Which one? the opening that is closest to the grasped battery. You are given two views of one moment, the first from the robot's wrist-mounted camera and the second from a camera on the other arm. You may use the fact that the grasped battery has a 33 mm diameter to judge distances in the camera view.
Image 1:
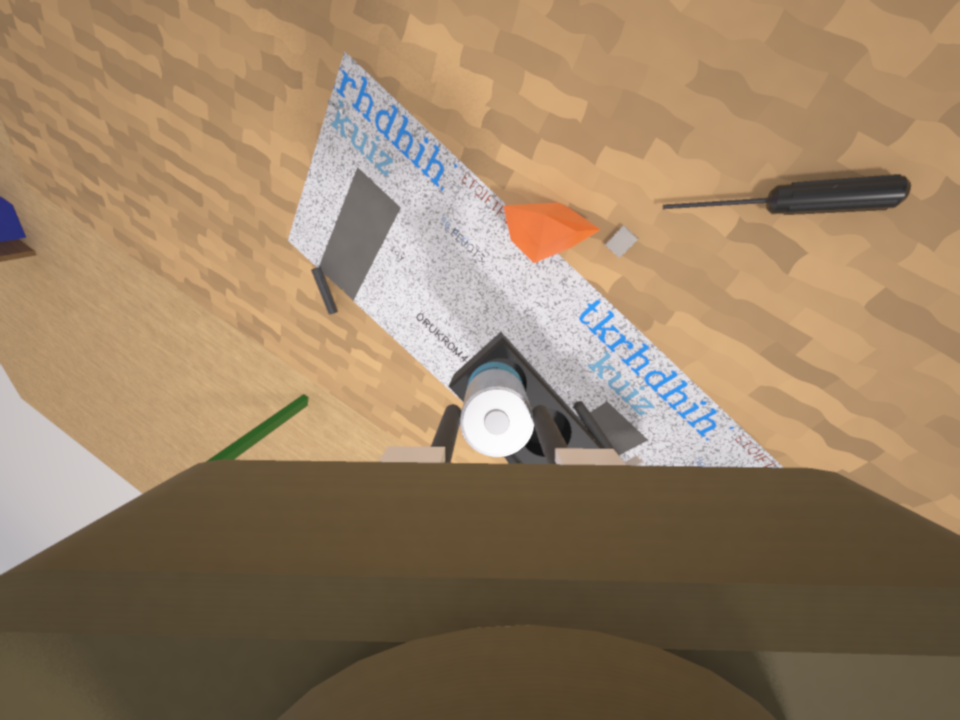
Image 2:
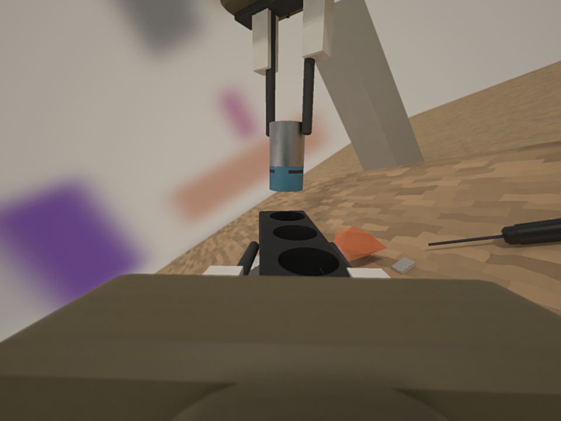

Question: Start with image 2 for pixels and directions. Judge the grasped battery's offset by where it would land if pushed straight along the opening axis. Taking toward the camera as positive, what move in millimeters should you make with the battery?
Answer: 5 mm
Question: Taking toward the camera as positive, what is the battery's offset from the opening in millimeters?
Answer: -5 mm
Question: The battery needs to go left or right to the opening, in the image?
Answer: Right
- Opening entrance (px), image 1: (500, 384)
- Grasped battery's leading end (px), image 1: (494, 388)
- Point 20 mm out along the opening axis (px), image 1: (501, 391)
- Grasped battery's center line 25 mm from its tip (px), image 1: (495, 400)
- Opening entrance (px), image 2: (287, 215)
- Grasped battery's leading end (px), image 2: (286, 189)
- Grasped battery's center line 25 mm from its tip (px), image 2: (286, 163)
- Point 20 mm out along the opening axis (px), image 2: (287, 195)
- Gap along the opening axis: 26 mm
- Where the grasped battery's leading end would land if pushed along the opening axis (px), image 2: (285, 214)
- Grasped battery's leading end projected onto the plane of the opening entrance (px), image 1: (494, 379)
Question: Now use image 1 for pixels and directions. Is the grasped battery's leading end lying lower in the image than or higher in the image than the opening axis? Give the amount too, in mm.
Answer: 3 mm higher
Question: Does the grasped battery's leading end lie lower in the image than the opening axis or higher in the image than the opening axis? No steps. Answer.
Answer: Higher
